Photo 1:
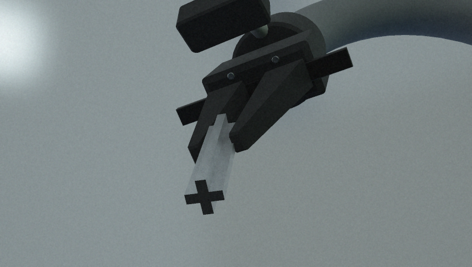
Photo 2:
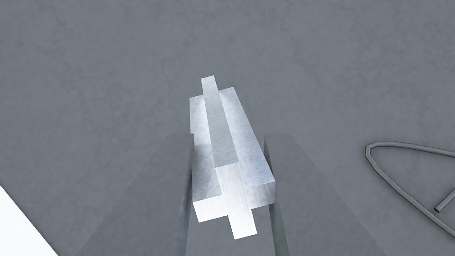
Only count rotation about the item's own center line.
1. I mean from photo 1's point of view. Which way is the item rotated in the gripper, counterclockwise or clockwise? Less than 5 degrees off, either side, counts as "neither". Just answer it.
Clockwise

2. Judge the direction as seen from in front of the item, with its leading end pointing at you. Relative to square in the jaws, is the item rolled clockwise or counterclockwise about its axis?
Clockwise

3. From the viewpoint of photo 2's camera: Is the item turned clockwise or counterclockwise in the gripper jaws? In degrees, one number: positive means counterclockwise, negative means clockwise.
+13

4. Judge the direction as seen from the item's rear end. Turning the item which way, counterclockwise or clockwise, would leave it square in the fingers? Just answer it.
Clockwise
